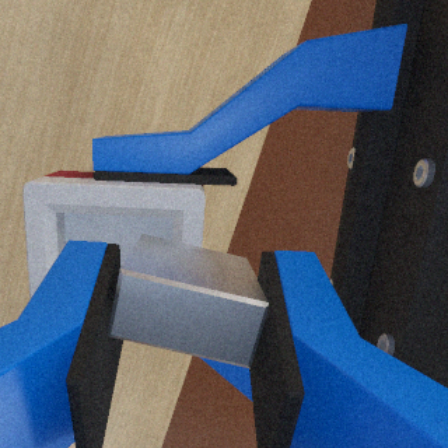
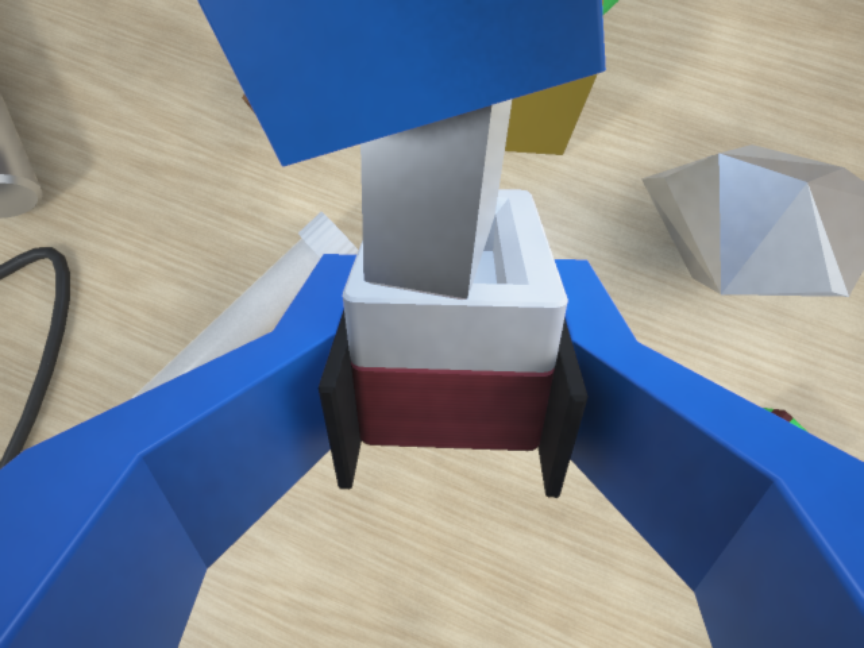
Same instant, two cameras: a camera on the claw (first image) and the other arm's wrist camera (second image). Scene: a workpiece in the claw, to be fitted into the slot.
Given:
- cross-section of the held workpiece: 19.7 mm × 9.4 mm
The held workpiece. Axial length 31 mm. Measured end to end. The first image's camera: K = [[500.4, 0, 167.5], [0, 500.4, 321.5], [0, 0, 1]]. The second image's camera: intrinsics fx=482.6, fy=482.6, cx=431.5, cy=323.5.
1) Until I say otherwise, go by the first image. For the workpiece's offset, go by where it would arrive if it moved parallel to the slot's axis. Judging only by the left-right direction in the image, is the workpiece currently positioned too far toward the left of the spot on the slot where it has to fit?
No
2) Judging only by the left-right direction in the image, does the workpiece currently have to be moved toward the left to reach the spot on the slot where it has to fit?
Yes
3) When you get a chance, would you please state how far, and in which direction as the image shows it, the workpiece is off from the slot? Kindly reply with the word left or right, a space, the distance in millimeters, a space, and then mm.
right 14.9 mm
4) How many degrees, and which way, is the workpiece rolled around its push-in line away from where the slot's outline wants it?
10° clockwise.
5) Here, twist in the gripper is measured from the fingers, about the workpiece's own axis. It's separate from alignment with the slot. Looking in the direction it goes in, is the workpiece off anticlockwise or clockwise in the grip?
clockwise
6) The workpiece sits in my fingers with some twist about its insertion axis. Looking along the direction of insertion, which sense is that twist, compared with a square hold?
Clockwise
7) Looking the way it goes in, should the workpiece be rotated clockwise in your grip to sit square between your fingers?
No
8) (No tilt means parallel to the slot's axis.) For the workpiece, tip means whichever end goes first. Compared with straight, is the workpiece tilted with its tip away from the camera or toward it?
It's tilted with its tip away from the camera.
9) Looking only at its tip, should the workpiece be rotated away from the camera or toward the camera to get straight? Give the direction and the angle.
Toward the camera, 3°
